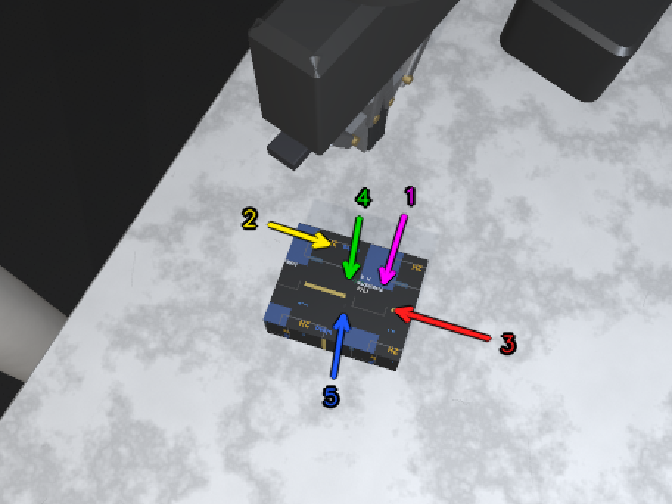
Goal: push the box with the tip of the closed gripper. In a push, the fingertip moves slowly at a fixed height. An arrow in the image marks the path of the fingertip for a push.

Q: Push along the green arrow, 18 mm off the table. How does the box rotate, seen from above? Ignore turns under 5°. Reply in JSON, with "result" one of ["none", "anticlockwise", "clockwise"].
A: {"result": "none"}
